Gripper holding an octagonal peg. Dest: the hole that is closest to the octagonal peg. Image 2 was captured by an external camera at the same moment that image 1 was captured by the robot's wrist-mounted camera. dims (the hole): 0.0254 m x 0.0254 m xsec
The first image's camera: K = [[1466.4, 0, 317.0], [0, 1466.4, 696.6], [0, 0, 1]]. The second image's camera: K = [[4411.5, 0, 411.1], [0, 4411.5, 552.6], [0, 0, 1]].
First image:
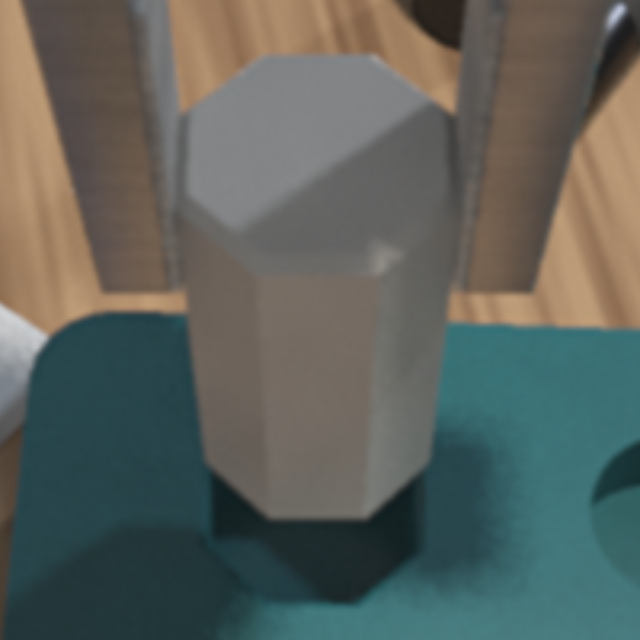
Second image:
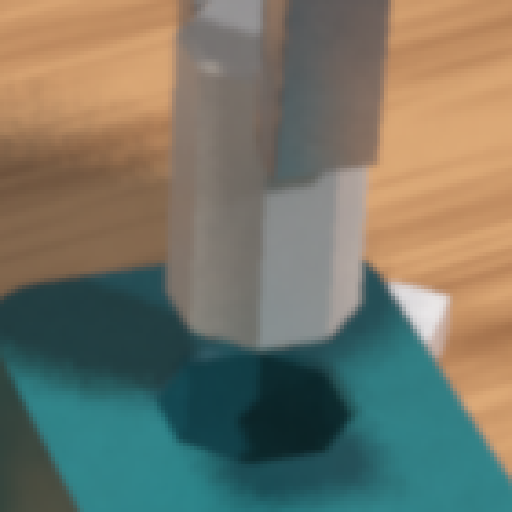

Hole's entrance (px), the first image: x=313, y=506
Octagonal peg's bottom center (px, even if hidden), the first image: x=317, y=429
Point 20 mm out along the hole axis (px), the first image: x=321, y=412
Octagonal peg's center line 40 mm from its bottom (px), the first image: x=317, y=169
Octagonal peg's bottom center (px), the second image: x=262, y=305
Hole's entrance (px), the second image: x=254, y=402
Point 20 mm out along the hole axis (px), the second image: x=262, y=282
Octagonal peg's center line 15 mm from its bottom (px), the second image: x=267, y=210
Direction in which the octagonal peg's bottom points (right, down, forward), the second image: [-0.06, 0.82, 0.57]
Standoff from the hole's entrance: 16 mm
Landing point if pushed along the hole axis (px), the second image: x=256, y=400
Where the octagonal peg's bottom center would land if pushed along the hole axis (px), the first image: x=311, y=503
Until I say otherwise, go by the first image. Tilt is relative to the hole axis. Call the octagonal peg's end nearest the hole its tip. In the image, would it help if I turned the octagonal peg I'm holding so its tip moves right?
No
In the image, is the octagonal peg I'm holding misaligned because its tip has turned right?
Yes
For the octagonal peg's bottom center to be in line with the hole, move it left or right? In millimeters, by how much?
0 mm
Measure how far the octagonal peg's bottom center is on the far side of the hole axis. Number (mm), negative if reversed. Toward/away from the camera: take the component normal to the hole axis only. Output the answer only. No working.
0
